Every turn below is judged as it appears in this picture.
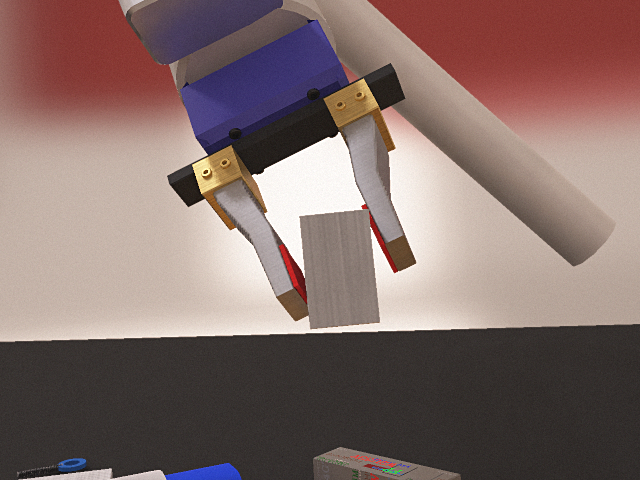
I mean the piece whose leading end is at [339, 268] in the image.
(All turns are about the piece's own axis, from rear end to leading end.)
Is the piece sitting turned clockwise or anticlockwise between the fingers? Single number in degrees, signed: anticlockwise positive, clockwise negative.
-20.1
